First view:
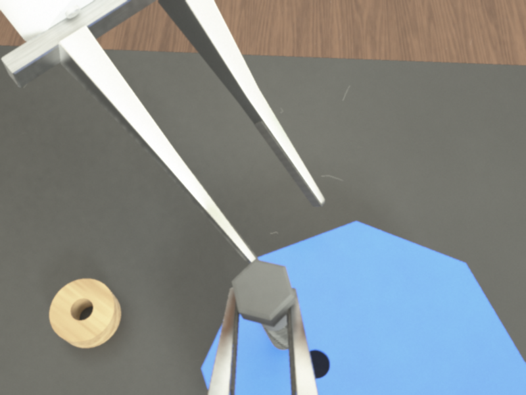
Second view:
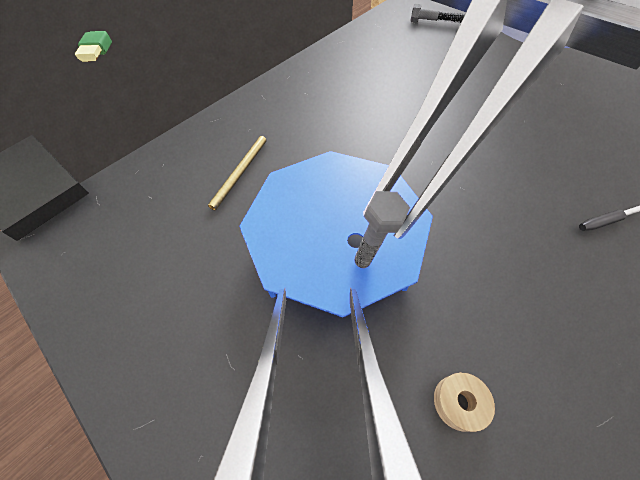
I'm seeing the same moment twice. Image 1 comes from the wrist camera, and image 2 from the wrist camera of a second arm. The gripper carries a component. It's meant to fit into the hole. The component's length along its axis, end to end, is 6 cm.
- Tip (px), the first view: (283,337)
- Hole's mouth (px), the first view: (315,363)
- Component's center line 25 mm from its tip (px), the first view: (276,320)
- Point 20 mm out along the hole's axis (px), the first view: (321,352)
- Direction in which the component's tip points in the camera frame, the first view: [0.13, 0.45, 0.88]
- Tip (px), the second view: (362,260)
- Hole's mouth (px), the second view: (356,240)
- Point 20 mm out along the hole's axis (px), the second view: (358,222)
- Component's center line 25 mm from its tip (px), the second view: (371,242)
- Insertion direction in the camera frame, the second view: [0.04, 0.51, 0.86]
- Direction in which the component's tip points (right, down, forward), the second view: [-0.06, 0.44, 0.90]
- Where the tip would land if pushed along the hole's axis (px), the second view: (362,262)
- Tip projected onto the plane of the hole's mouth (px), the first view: (283,338)
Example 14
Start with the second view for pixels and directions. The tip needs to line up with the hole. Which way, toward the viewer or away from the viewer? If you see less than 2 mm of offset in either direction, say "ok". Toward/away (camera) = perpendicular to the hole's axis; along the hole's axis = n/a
Away
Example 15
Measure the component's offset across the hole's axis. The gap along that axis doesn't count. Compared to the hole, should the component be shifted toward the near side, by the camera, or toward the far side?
Toward the far side, 13.8 mm.
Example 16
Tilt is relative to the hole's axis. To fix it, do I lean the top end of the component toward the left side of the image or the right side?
Left side
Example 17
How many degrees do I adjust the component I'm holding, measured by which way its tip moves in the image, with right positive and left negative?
6°
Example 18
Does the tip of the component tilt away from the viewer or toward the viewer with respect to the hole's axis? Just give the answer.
Away
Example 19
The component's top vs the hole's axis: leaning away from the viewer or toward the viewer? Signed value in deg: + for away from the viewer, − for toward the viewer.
-4
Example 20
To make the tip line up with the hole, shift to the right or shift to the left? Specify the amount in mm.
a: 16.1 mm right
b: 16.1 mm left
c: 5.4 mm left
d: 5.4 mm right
c
